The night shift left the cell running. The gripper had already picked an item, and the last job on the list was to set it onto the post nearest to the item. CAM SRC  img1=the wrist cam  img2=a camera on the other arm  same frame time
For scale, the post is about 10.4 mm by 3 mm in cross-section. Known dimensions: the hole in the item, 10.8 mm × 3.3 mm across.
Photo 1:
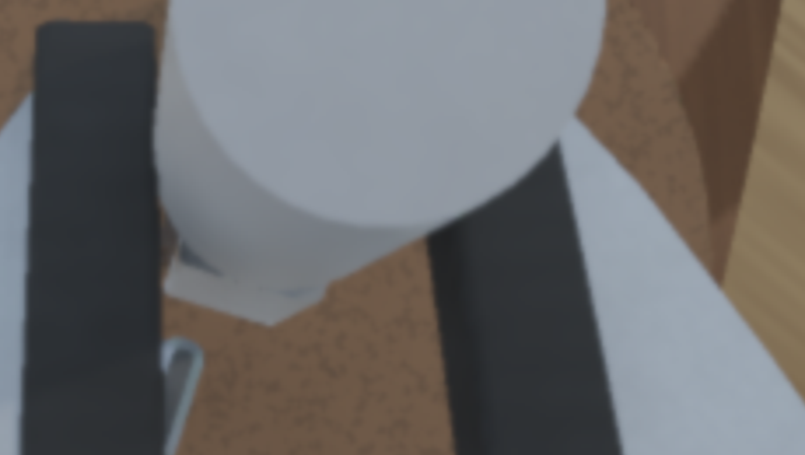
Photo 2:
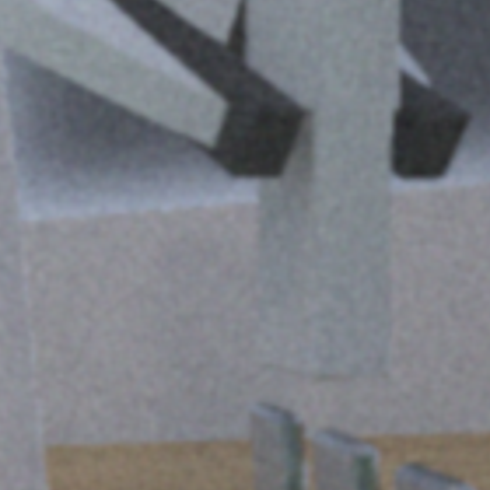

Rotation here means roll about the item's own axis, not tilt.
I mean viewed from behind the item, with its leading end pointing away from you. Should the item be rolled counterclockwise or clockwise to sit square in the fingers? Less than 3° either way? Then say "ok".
Counterclockwise
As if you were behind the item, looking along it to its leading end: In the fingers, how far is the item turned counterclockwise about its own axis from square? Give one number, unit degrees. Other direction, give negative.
-18
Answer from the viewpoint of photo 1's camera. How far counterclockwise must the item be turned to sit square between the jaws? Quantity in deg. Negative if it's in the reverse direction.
18
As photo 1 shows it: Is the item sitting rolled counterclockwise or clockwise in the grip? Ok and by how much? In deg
18° clockwise
